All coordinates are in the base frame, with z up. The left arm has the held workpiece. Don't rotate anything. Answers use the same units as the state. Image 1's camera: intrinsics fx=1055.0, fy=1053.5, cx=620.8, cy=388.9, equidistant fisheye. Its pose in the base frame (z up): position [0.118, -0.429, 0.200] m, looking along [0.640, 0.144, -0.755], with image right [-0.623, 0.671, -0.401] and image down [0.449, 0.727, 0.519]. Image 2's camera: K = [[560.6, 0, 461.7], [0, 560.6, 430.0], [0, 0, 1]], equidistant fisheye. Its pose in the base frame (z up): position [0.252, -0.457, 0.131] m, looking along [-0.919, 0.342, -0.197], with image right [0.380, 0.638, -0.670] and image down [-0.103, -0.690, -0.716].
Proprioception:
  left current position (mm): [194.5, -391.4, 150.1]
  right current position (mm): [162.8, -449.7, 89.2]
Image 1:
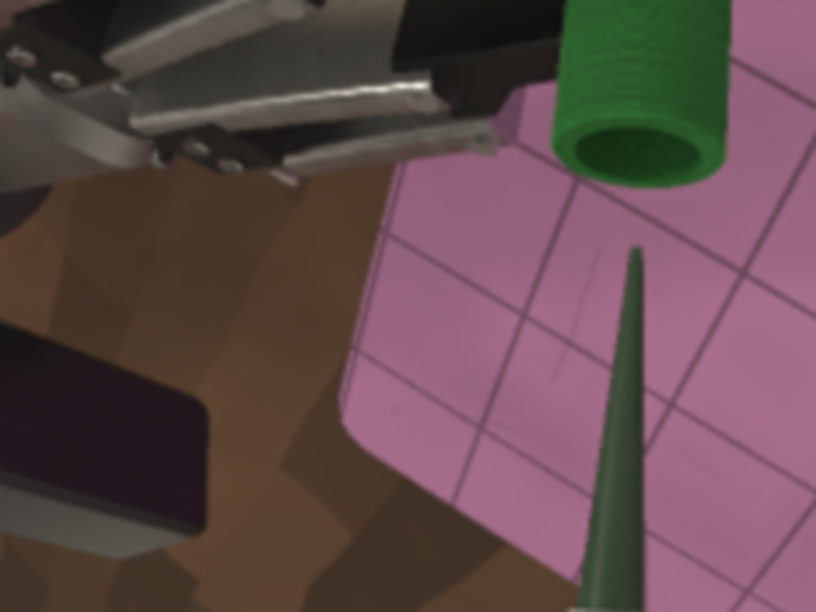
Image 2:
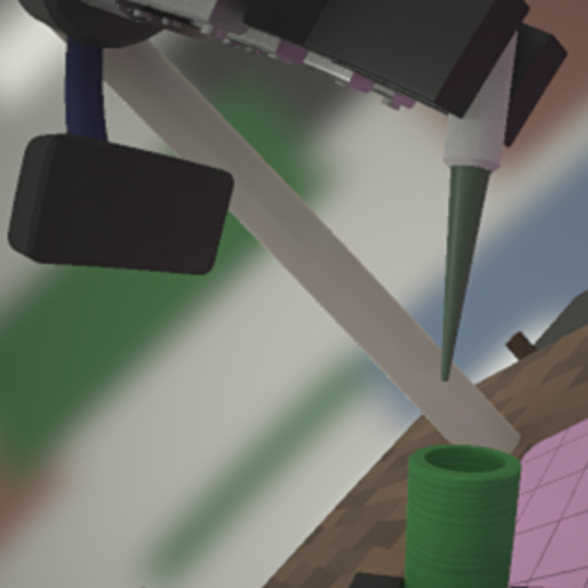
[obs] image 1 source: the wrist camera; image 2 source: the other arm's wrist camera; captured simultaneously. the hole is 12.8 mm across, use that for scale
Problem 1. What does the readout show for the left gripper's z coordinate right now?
150.1 mm
